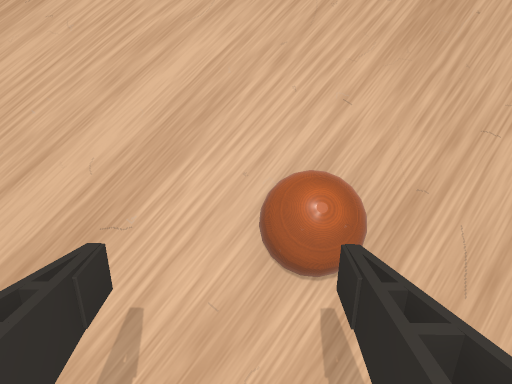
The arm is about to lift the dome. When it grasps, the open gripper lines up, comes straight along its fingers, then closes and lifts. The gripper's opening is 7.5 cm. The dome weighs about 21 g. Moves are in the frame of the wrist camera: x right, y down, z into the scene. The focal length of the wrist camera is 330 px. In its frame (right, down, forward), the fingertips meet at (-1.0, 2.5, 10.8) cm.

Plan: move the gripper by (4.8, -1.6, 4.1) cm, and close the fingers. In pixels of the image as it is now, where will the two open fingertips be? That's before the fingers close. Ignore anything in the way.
(255, 209) and (420, 210)

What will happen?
It's held firmly, and lifts cleanly.
